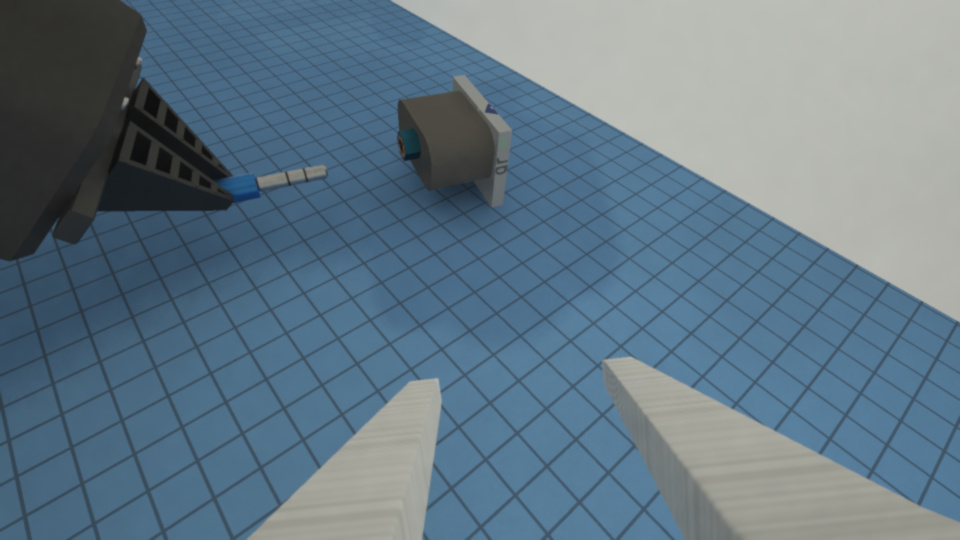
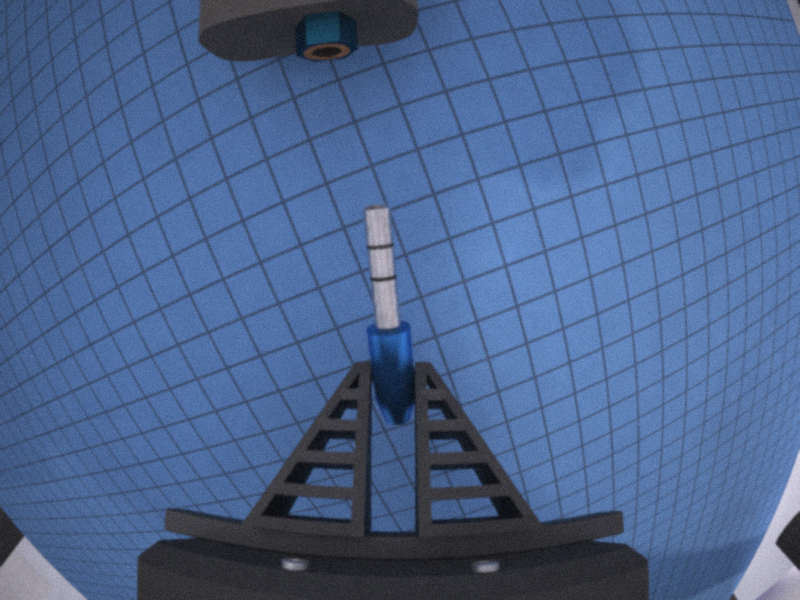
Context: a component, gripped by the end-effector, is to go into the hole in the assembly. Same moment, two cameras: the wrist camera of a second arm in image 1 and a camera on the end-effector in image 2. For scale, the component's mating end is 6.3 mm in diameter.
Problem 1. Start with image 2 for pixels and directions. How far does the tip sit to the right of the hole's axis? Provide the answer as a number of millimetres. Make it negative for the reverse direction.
9.0
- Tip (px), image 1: [326, 171]
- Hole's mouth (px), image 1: [401, 146]
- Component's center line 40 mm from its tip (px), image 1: [232, 190]
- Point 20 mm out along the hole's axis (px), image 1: [360, 153]
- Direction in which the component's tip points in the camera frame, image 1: [0.91, -0.27, 0.33]
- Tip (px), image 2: [376, 204]
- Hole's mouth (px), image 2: [326, 52]
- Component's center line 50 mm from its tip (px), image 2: [395, 397]
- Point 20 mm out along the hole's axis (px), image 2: [331, 131]
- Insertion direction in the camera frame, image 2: [-0.07, -0.96, -0.28]
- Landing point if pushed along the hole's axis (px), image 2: [365, 47]
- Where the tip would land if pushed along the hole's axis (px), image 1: [406, 155]
